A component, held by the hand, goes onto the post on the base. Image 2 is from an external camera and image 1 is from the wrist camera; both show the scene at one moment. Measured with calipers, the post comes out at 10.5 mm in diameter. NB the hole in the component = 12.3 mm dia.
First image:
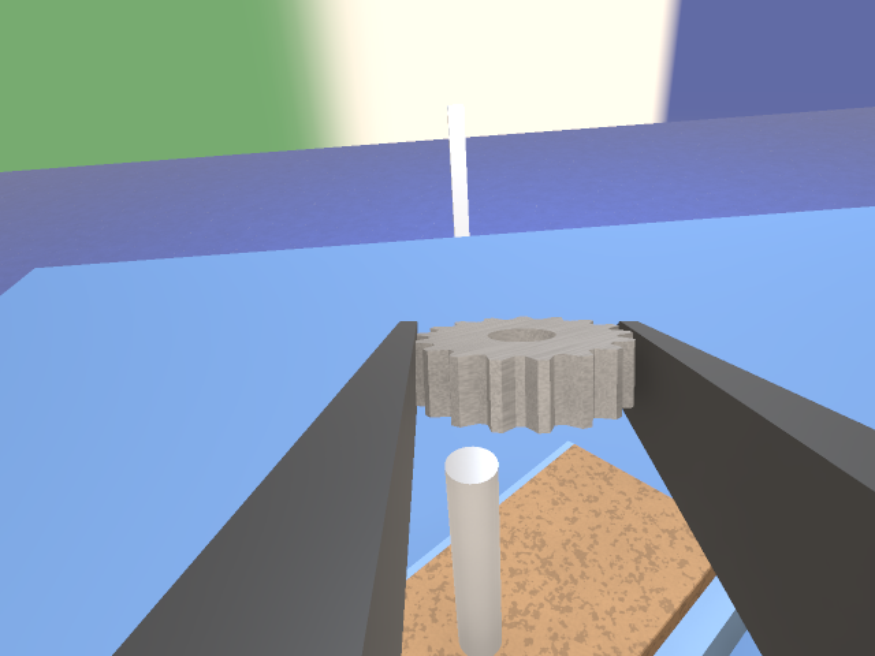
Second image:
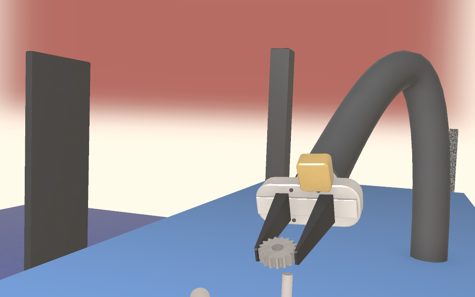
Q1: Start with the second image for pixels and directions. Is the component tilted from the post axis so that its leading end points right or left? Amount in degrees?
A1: 7° right
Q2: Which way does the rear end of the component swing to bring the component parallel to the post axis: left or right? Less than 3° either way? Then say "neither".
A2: right
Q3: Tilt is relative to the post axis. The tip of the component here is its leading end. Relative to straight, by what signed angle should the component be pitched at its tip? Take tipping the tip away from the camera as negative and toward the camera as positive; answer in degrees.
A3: +19°
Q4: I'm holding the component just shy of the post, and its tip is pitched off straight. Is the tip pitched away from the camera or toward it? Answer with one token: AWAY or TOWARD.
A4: AWAY
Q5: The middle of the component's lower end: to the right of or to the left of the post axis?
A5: left
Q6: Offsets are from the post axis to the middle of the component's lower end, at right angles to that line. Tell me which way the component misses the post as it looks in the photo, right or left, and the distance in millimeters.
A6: Left, 9.7 millimeters
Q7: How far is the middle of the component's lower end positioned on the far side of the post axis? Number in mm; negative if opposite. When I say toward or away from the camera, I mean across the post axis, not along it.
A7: 2.2
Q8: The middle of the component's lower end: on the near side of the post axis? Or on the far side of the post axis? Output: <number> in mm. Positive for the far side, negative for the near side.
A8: 2.2
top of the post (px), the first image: (471, 464)
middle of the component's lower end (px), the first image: (522, 396)
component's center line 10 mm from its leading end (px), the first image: (521, 342)
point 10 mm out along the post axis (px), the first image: (469, 424)
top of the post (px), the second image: (287, 273)
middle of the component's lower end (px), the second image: (278, 257)
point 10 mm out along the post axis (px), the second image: (288, 264)
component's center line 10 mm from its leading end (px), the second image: (277, 248)
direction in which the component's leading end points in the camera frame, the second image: [0.11, 0.92, 0.37]
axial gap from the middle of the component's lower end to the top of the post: 15.7 mm
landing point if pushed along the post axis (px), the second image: (277, 272)
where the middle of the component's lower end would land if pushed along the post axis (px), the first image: (522, 460)
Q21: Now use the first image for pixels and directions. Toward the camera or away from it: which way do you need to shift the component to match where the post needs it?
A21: Toward
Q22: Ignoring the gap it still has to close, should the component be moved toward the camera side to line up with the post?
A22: Yes
